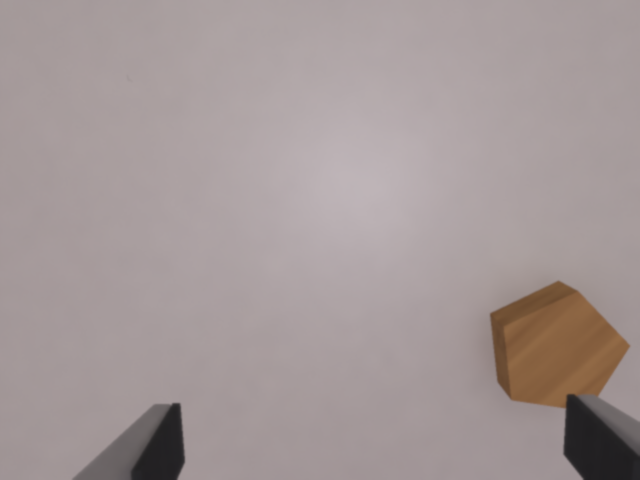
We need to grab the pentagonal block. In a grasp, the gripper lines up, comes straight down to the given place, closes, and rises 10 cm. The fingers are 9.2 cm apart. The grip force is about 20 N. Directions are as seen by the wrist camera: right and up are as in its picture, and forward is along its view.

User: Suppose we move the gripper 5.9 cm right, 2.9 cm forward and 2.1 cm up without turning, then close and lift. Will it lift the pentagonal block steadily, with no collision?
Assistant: Yes.

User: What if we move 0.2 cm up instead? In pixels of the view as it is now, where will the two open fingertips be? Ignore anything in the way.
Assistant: (183, 421) and (564, 413)
